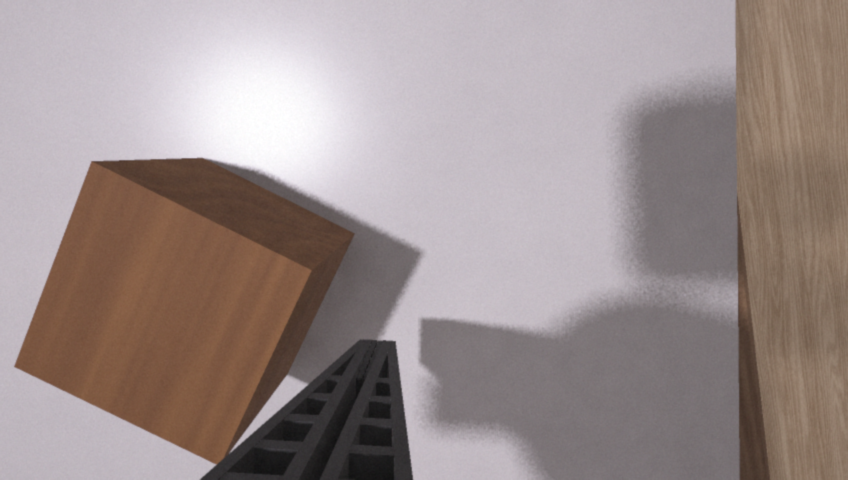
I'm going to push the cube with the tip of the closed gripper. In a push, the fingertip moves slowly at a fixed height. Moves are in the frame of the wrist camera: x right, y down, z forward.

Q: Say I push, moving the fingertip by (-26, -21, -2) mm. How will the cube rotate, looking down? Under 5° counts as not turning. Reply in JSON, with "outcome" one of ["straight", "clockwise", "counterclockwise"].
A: {"outcome": "counterclockwise"}

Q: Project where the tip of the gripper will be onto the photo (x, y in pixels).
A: (270, 285)

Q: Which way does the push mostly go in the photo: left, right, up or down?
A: left

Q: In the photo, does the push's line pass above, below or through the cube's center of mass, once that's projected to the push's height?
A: Above it

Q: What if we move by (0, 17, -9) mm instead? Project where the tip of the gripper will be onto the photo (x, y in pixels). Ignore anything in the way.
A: (374, 446)
